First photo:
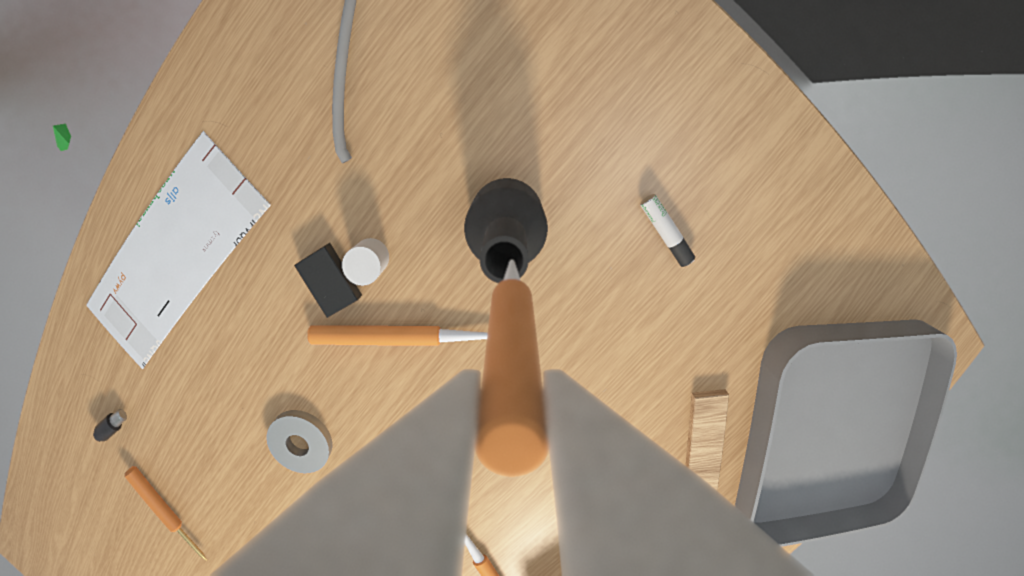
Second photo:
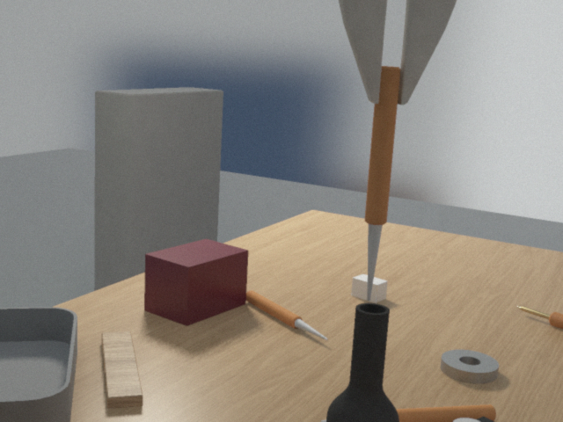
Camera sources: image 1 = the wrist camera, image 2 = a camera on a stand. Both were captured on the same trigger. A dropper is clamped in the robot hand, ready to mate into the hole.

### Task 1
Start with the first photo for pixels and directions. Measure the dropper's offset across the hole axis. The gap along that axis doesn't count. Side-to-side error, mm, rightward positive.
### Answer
3 mm

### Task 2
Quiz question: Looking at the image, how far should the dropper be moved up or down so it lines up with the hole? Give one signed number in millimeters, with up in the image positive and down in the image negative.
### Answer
-1 mm
